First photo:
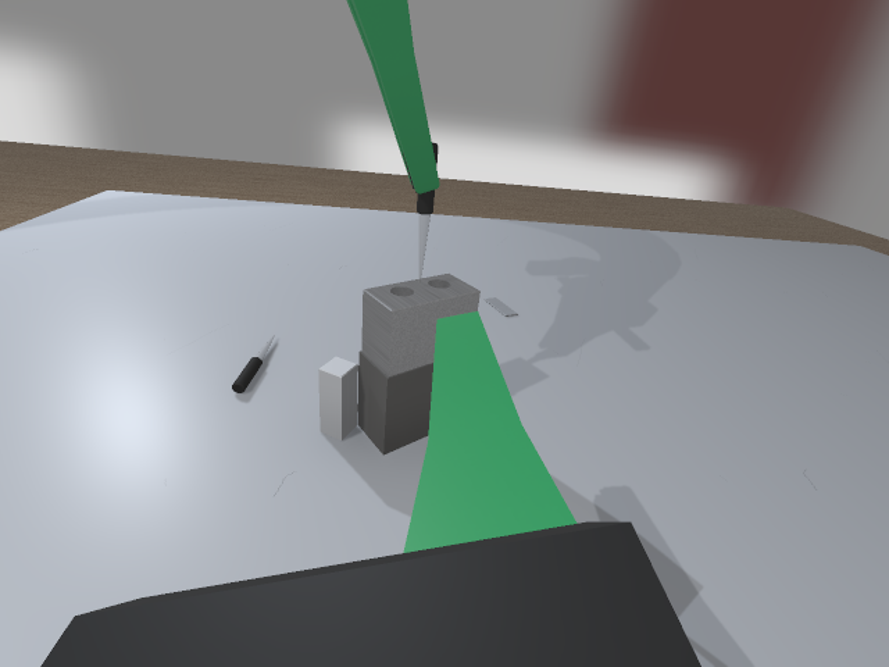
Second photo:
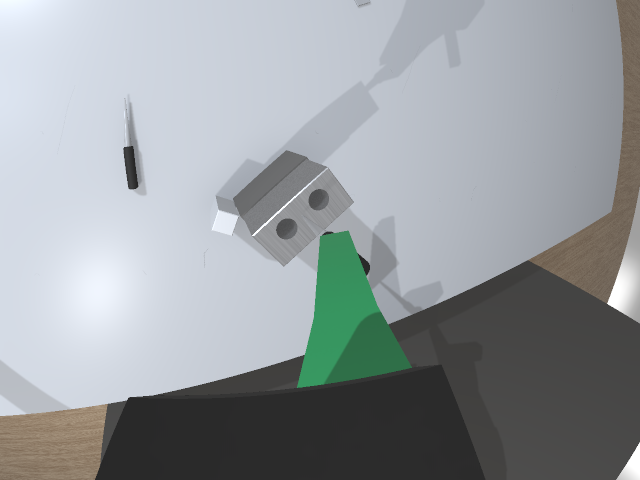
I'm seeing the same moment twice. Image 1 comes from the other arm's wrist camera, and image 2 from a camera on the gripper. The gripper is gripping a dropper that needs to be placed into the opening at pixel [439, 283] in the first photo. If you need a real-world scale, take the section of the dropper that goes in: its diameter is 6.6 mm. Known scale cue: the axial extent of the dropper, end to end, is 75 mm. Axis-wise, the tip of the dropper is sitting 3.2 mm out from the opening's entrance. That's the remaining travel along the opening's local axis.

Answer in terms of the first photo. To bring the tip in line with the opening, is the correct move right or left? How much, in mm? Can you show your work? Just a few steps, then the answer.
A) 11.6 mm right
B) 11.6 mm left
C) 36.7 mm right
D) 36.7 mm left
Tip at (419, 282), opening at (439, 283)
Gap along the axis ≈ 3.2 mm
Pushed straight in, it lands at (419, 287)
Its miss has a component of 19.8 px left
Scale that way ≈ 1.7 px/mm
Offset = 19.8 / 1.7 = 11.6 mm
=> A
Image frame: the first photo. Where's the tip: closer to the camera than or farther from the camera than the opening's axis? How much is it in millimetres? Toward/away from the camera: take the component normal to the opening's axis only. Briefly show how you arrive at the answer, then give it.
The first photo: tip at (419, 282), opening at (439, 283)
The second photo: tip at (302, 216), opening at (318, 199)
Let g be the gap along the axis, d the offset away from the first photo's camera, and s the offset to the right in the first photo
s ≈ -11.6 mm
In the first photo it looks -0.2 mm out along the axis: 0.92 g + 0.38 d + 0.01 s = -0.2
In the second photo it looks 13.5 mm across the axis (down is positive): -0.8 d - 0.6 s = 13.5
Solving: g = 3.3 mm, d = -8.2 mm
=> 8.2 mm closer
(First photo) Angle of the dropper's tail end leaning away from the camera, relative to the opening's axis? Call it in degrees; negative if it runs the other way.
0
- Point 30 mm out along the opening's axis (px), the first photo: (444, 235)
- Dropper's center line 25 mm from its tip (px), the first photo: (422, 240)
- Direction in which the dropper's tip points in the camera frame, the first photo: [-0.09, 0.89, 0.45]
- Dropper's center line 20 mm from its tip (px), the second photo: (313, 226)
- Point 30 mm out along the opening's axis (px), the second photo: (339, 213)
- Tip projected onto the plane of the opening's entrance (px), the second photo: (301, 214)
